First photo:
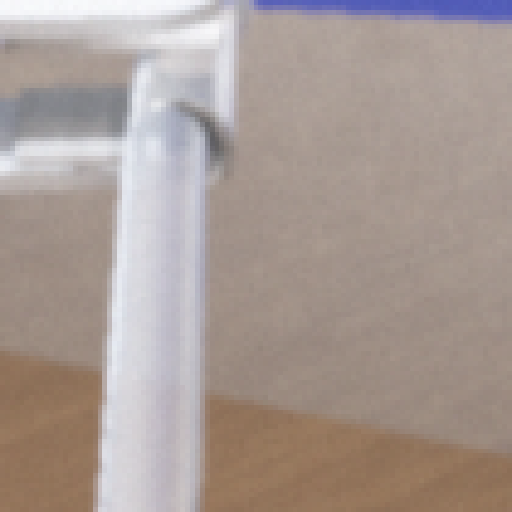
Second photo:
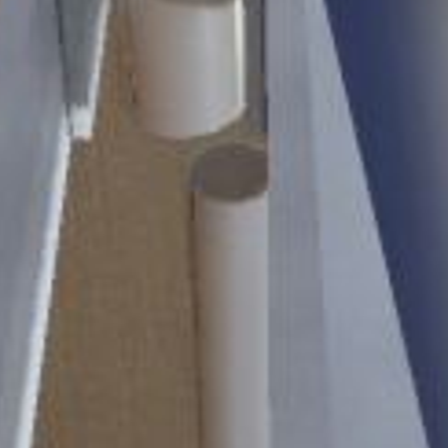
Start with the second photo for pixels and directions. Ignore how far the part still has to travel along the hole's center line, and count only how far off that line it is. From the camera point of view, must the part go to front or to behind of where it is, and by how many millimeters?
To behind, 1.8 mm
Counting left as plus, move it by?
4.6 mm
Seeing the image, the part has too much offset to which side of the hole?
The right
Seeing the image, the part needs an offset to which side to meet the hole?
The left
